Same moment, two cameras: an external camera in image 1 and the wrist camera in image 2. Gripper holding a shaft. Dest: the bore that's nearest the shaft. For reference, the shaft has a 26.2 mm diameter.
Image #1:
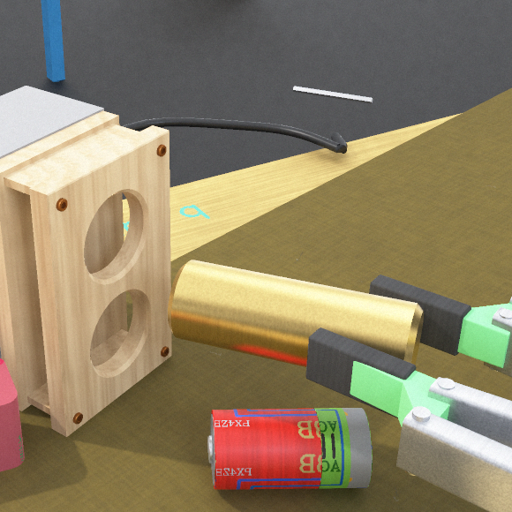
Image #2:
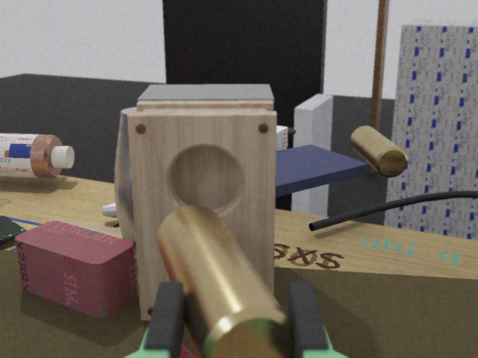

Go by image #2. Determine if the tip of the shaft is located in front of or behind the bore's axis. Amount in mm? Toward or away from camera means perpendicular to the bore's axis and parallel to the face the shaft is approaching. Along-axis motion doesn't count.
Behind, 11.2 mm
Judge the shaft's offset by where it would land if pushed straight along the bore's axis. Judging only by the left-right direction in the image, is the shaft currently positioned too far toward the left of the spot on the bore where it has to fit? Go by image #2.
Yes
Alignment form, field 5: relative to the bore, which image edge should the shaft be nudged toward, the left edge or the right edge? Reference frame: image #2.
Right edge
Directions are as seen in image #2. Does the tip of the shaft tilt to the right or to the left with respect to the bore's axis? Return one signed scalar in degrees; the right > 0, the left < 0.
-16.3
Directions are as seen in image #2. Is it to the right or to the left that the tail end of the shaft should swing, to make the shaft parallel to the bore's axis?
Left
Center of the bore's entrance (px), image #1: [117, 237]
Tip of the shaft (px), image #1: [179, 297]
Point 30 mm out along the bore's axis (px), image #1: [187, 264]
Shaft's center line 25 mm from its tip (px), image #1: [253, 313]
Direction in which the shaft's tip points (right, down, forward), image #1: [-0.92, -0.18, 0.36]
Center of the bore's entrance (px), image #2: [205, 182]
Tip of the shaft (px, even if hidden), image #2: [190, 235]
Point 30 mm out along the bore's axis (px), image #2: [201, 209]
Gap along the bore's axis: 30.3 mm
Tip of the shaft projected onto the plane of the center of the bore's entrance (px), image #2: [195, 205]
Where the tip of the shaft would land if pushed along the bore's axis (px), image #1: [110, 268]
